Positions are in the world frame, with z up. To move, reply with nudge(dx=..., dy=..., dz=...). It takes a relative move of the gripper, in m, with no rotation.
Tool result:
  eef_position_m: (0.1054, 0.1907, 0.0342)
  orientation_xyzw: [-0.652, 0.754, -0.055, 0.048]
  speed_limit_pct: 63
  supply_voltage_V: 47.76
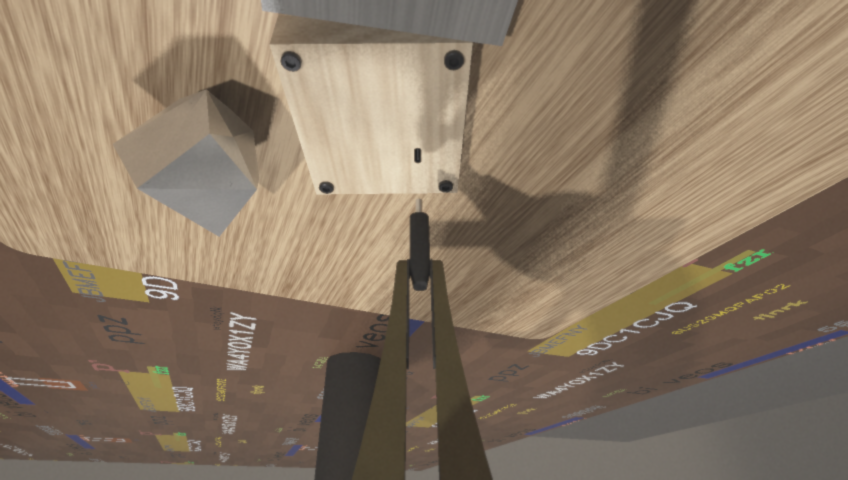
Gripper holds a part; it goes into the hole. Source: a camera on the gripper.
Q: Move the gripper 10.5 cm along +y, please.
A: nudge(dx=0.0000, dy=0.1050, dz=0.0000)
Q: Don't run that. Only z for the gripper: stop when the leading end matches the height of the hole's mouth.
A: nudge(dx=0.0000, dy=0.0000, dz=-0.0251)
